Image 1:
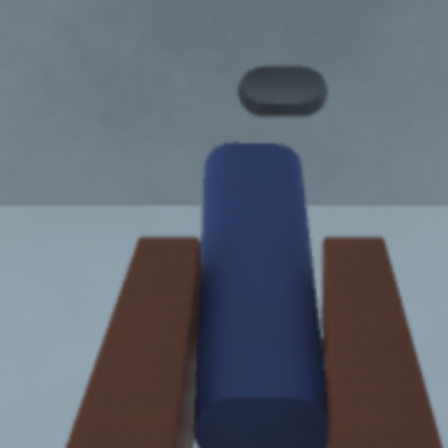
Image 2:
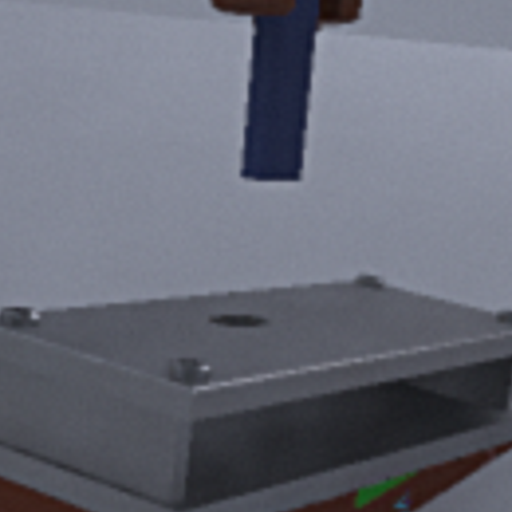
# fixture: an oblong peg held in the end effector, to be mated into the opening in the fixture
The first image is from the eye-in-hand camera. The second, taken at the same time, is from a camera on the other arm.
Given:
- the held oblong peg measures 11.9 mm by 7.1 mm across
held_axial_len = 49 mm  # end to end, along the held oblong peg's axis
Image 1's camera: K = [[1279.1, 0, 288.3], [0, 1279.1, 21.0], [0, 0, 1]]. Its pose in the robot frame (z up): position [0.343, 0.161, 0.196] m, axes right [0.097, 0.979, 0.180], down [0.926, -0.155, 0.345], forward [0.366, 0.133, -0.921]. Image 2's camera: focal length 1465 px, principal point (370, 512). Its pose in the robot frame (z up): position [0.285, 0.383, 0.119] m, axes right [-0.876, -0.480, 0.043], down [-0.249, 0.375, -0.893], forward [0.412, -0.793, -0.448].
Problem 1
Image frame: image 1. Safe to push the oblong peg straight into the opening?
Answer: No. Swing the oblong peg's rear end 2.4° left, pivoting on its tip. Twist it 2.4° counterclockwise, as seen from its rear end. Move the oblong peg 3.5 mm right. Then guide it straight in.
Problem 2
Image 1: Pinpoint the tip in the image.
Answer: (253, 169)
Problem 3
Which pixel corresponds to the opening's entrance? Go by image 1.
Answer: (282, 91)
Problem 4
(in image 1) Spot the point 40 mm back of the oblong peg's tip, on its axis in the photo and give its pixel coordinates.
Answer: (260, 368)
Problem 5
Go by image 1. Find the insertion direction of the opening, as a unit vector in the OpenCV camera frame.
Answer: [0.00, -0.35, 0.94]
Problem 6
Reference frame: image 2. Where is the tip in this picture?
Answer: (271, 177)
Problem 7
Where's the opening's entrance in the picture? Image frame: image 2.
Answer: (239, 320)
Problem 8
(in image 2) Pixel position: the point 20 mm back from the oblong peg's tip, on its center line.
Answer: (282, 54)
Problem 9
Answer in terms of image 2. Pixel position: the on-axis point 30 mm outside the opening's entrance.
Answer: (260, 143)
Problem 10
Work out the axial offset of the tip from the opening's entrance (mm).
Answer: 24.4 mm
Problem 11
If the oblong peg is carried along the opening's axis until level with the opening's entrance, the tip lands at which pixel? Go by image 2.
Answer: (253, 319)
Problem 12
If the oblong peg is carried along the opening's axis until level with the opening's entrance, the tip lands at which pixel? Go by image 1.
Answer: (257, 88)
